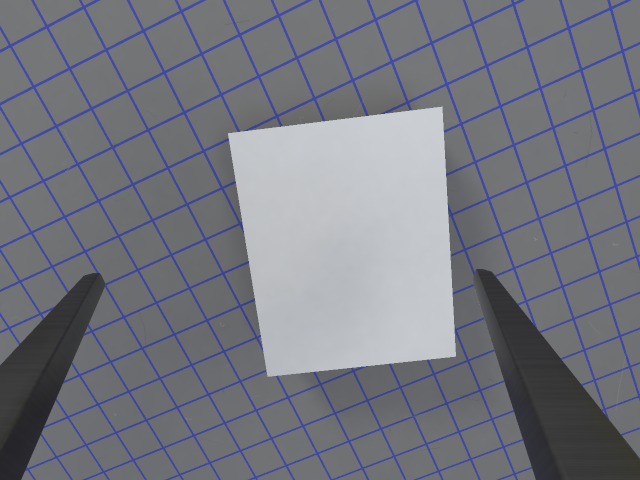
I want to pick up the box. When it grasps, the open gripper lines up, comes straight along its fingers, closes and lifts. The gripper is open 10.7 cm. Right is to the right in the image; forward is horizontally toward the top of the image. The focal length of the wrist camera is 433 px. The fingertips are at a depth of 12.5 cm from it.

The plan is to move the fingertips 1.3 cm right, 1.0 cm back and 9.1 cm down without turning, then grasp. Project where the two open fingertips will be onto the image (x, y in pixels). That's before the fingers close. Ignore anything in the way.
(221, 241) and (436, 239)

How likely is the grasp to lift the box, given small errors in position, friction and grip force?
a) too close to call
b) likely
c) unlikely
c
